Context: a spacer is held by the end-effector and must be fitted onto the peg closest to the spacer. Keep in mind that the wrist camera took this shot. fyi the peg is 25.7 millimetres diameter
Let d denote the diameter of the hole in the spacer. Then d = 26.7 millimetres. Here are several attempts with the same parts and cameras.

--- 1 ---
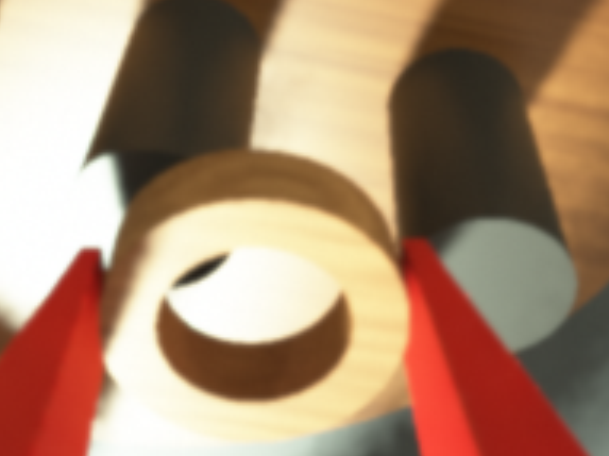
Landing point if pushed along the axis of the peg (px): (254, 250)

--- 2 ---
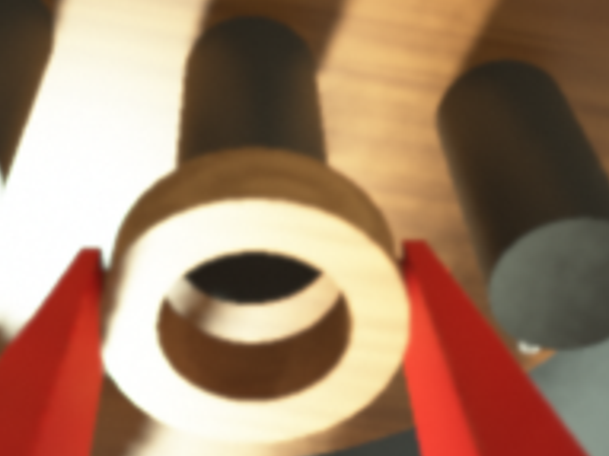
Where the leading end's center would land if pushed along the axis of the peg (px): (252, 239)

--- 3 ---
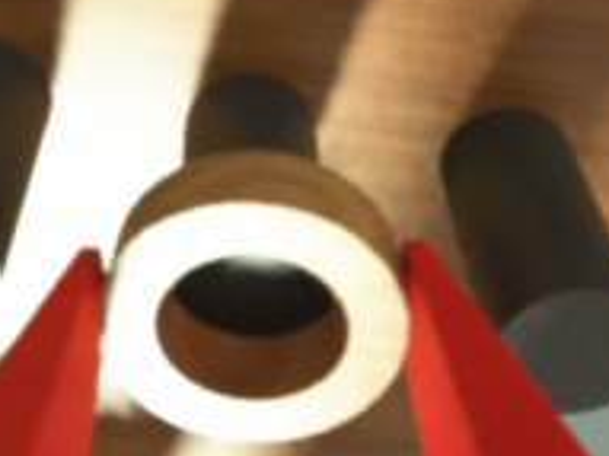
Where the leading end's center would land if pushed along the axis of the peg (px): (255, 263)

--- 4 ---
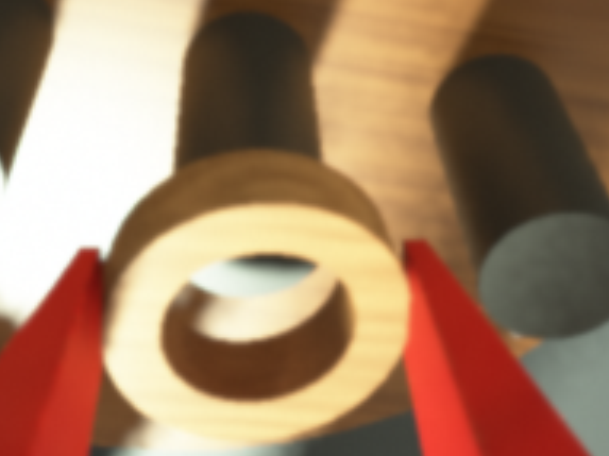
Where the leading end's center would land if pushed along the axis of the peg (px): (248, 222)

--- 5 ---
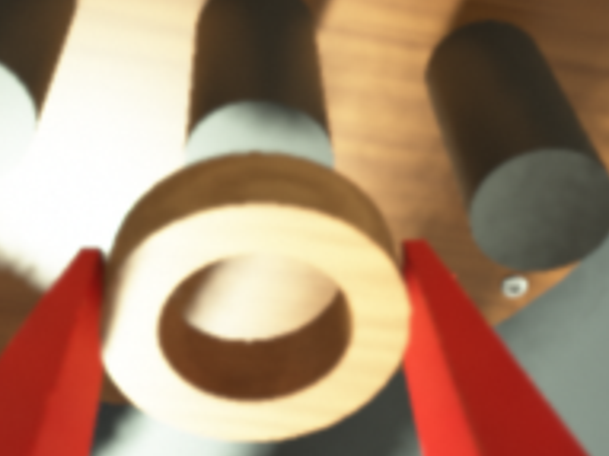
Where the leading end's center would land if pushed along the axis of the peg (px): (249, 161)

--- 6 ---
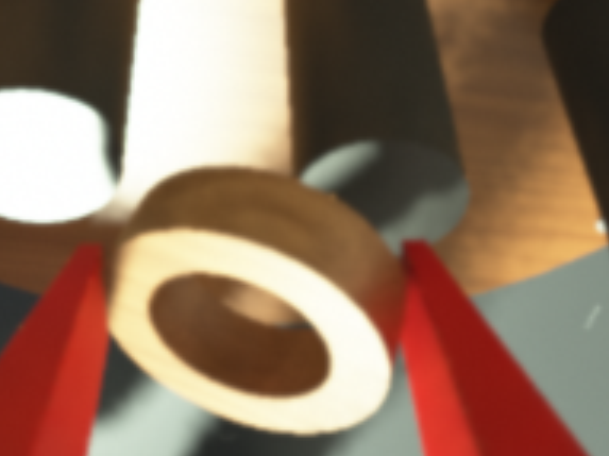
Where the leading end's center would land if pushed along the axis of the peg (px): (266, 224)
